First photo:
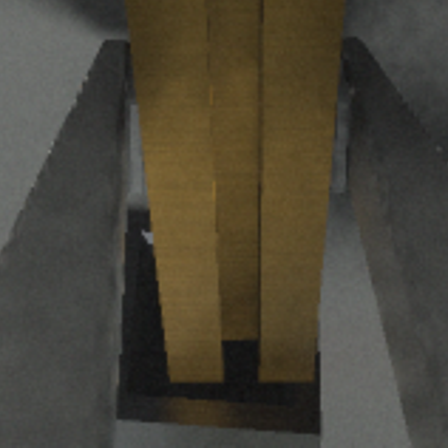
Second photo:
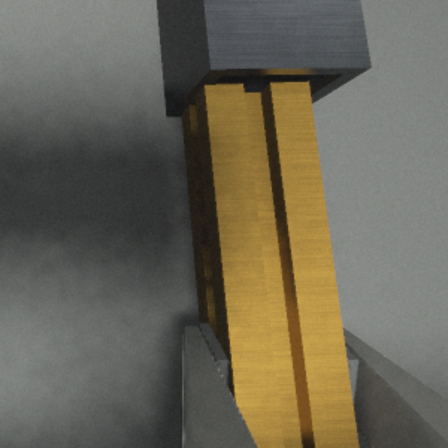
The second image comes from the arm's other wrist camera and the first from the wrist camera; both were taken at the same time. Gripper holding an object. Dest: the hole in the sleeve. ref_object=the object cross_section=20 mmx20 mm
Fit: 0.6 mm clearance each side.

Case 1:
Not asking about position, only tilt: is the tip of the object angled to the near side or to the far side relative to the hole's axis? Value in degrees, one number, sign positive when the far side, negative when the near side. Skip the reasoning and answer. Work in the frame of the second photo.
0
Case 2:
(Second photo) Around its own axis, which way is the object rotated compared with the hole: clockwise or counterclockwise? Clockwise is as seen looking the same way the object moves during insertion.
Counterclockwise
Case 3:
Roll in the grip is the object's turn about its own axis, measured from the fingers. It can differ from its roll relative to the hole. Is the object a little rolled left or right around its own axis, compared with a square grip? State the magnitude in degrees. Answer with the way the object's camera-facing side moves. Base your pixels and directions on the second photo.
1 degree right
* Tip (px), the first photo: (238, 308)
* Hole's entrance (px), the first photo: (214, 313)
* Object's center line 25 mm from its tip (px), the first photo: (236, 224)
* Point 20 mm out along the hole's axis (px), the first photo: (210, 249)
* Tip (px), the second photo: (240, 99)
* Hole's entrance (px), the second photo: (257, 95)
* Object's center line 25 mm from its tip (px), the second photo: (253, 220)
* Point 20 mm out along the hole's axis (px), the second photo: (269, 190)
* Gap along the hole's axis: 0.7 mm
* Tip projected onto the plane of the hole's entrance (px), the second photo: (239, 96)
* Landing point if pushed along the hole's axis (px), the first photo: (238, 310)
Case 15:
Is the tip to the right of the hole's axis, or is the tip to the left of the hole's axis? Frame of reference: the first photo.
Right
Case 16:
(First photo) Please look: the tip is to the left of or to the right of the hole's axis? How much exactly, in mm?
3.6 mm right
